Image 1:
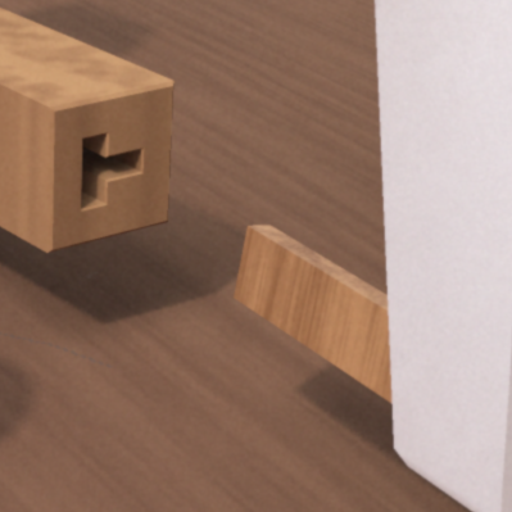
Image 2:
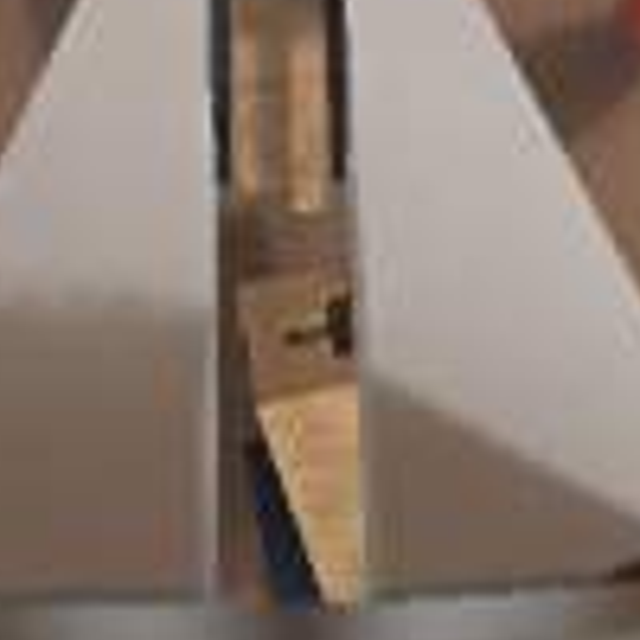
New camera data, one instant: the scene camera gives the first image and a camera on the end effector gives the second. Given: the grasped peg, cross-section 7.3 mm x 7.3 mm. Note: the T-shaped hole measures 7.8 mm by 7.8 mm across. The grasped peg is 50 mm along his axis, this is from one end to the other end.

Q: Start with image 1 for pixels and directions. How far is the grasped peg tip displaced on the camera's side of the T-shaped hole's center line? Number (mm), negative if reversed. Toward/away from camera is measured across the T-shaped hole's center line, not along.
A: -0.8
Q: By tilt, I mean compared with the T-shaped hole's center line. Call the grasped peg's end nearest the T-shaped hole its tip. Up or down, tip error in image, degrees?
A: Up 3.5°
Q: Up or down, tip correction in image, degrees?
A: Down 3.5°
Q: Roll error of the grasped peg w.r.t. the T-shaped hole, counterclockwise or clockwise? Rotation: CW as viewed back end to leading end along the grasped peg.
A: clockwise
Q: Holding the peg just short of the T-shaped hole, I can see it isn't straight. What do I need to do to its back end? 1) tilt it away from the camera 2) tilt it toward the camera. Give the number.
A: 1
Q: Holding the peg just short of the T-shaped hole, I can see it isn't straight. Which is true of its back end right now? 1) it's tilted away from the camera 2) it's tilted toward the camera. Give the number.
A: 2
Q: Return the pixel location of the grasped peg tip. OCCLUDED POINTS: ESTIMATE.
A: [269, 259]
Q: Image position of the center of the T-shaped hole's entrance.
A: [112, 167]
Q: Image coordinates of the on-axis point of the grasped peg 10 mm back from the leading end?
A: [328, 295]
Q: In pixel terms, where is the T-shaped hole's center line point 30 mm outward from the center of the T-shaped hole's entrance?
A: [300, 259]
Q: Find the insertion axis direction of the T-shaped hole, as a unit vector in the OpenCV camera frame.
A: [-0.55, -0.38, 0.75]
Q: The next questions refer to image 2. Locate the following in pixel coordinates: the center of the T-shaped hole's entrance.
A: [319, 328]
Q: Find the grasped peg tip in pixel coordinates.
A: [281, 183]
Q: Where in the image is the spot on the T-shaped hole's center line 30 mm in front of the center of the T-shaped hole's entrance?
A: [277, 170]
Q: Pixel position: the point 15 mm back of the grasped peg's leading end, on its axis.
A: [278, 87]
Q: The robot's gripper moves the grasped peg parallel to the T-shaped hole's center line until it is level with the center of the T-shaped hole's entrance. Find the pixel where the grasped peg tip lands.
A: [316, 316]
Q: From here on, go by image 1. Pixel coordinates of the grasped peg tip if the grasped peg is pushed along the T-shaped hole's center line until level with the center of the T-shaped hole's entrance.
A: [112, 181]
